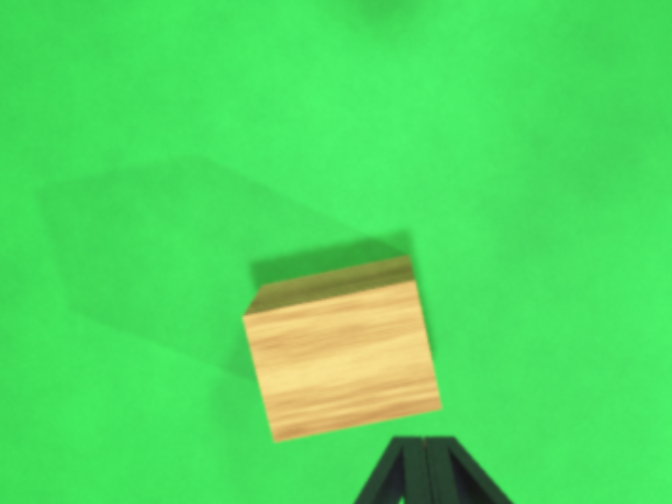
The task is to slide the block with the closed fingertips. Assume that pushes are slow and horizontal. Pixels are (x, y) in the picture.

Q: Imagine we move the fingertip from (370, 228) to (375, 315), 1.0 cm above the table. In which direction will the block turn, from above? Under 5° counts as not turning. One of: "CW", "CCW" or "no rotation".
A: CW

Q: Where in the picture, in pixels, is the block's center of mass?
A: (345, 343)

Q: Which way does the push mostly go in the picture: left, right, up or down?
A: down
